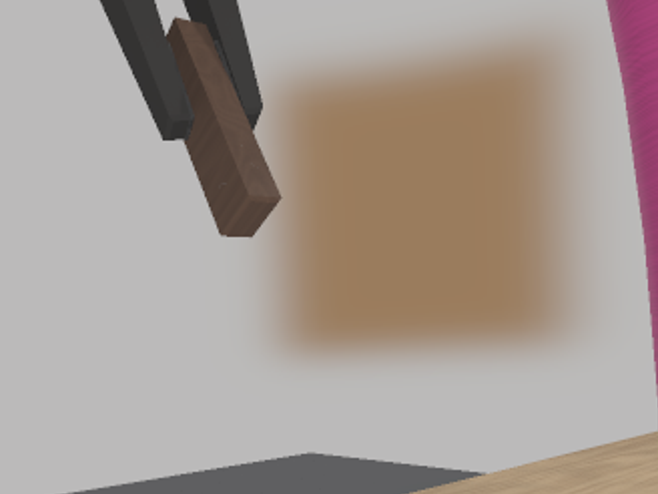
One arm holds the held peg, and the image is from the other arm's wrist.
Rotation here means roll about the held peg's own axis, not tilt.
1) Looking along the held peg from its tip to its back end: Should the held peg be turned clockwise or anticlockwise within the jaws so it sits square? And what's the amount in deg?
Anticlockwise, 16.2°

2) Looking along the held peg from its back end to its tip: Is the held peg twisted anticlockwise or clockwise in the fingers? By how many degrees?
Anticlockwise, 16.2°

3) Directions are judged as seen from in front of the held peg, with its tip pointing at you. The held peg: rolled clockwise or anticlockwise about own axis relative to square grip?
Clockwise

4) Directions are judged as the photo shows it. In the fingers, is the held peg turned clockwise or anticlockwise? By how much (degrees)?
Clockwise, 16.2°
